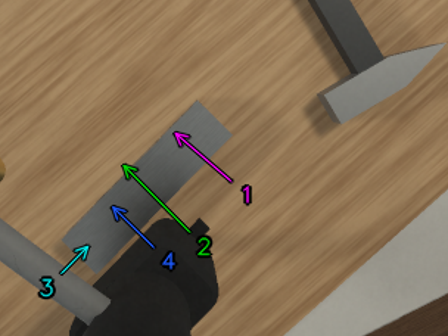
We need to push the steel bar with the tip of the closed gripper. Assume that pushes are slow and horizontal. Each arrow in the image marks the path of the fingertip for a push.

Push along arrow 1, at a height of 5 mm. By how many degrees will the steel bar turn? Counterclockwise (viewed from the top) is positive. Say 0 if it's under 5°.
22
